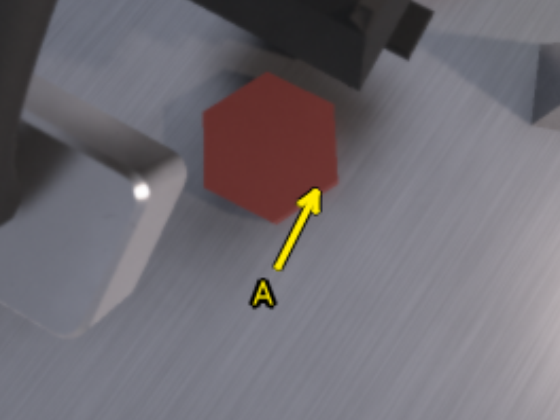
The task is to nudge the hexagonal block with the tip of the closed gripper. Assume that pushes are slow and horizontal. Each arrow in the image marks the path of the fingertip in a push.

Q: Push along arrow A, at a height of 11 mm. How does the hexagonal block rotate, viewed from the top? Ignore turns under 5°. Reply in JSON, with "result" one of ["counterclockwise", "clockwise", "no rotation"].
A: {"result": "counterclockwise"}
